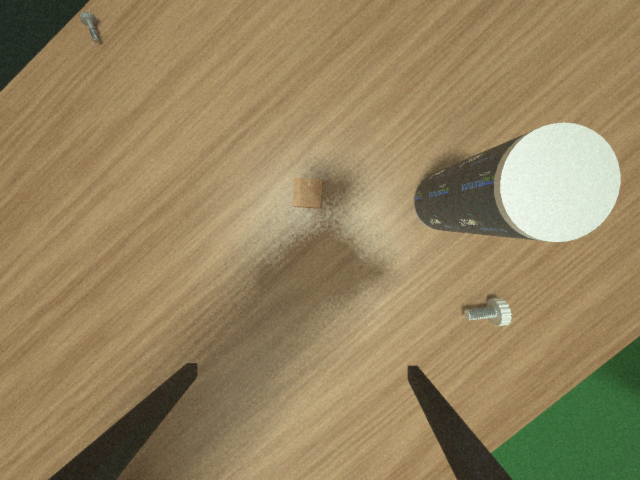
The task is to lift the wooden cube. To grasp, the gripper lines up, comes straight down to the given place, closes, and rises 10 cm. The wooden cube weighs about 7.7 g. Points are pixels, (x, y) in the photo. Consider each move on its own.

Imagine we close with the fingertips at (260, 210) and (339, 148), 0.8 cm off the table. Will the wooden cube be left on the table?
Yes

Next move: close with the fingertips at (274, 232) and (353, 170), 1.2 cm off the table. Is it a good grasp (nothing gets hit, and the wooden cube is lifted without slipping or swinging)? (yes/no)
no

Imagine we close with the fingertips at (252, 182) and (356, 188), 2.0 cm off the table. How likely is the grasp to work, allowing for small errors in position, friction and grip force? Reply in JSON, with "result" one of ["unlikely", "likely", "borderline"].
{"result": "likely"}

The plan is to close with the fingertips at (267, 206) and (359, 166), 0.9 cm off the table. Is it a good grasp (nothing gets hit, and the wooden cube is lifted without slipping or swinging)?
Yes.

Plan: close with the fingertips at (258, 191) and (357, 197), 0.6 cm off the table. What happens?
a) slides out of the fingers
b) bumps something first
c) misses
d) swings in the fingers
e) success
e

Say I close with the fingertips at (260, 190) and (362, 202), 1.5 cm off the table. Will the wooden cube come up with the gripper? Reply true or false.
true

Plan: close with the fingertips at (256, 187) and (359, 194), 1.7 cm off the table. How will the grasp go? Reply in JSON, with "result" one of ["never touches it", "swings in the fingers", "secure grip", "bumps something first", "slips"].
{"result": "secure grip"}

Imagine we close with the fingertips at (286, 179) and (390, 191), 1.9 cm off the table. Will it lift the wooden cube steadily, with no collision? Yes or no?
No

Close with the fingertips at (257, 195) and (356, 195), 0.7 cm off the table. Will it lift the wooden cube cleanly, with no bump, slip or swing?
Yes
